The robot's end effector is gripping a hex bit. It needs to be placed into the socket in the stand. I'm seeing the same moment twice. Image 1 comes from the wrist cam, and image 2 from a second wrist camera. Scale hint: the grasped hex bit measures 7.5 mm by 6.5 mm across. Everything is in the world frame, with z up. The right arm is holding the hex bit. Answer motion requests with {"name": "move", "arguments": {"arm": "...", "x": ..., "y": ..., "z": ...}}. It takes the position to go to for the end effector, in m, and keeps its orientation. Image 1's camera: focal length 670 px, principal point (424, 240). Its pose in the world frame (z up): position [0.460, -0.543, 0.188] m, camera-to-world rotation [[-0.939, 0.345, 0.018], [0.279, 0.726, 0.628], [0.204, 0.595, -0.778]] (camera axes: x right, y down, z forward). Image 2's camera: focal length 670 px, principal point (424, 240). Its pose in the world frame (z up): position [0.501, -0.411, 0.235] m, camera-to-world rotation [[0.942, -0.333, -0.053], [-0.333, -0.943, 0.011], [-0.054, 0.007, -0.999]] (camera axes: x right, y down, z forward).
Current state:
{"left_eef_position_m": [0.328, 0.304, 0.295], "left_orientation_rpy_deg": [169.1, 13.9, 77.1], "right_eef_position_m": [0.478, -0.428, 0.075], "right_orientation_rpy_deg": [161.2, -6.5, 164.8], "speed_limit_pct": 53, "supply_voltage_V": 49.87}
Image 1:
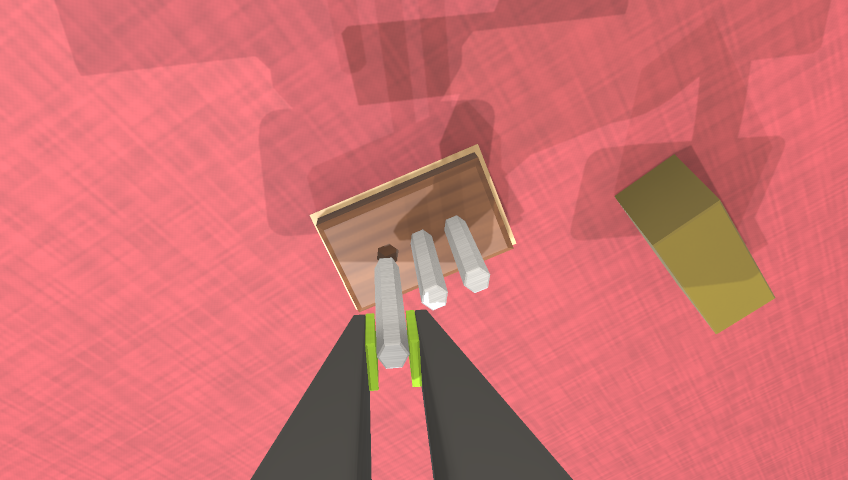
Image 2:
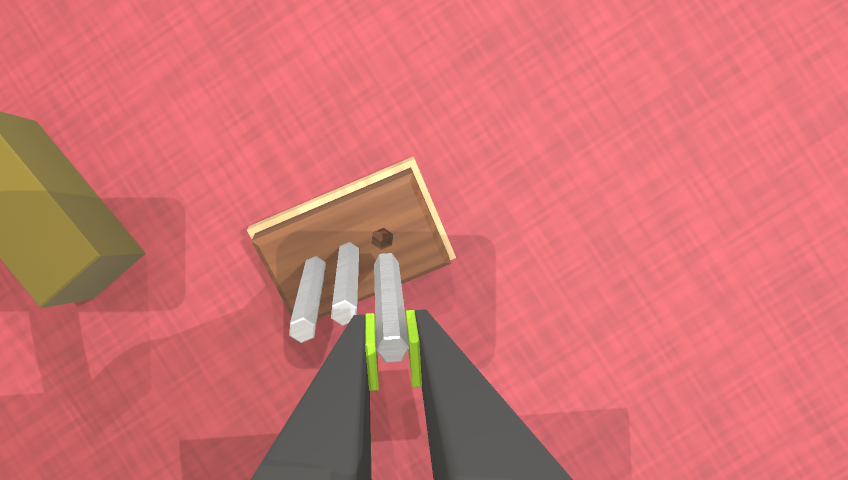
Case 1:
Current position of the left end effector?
[0.328, 0.304, 0.295]
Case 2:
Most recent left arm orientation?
[169.1, 13.9, 77.1]
